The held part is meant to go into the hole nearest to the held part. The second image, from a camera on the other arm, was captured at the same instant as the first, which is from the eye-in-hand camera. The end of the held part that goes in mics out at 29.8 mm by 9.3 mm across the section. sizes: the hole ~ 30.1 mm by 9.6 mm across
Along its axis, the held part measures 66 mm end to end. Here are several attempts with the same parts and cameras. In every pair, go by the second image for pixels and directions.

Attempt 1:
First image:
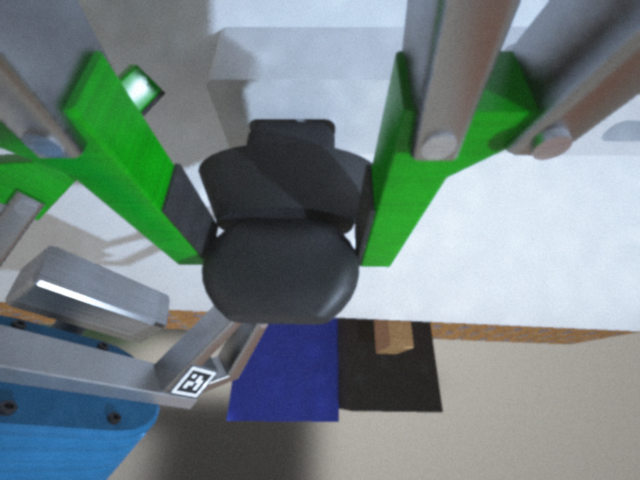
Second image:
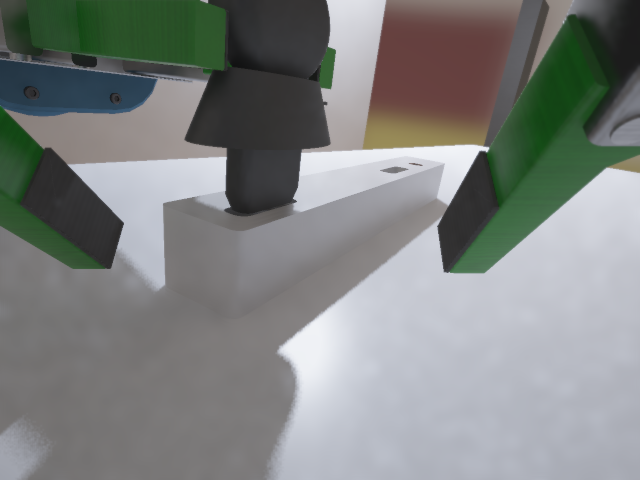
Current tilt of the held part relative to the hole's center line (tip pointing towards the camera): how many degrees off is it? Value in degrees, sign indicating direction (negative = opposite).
0
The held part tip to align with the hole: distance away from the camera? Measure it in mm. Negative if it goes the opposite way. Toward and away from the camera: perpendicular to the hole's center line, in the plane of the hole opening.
0.0

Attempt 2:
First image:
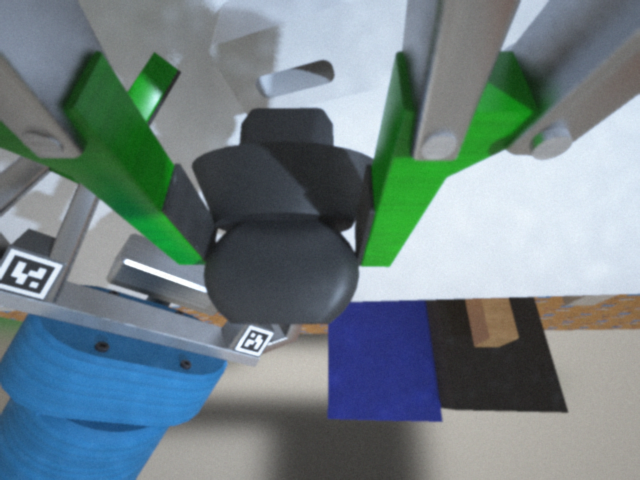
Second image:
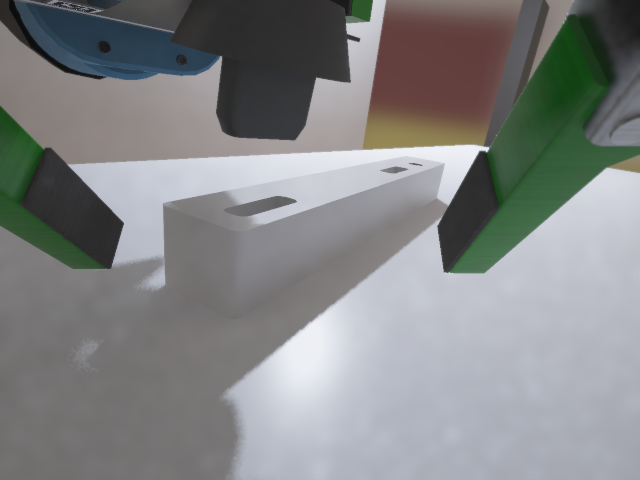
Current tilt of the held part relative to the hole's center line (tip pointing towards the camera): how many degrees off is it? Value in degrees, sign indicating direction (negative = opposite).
-7
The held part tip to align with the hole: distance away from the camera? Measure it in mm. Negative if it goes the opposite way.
-1.9
